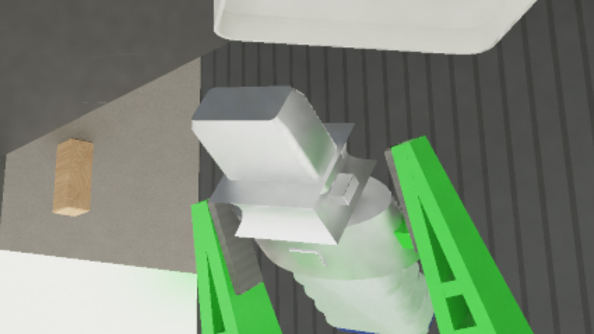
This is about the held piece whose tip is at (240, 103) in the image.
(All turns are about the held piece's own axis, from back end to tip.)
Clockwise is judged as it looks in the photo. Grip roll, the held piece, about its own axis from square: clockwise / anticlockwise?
clockwise
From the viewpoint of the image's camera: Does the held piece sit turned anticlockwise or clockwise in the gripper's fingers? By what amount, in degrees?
18° clockwise
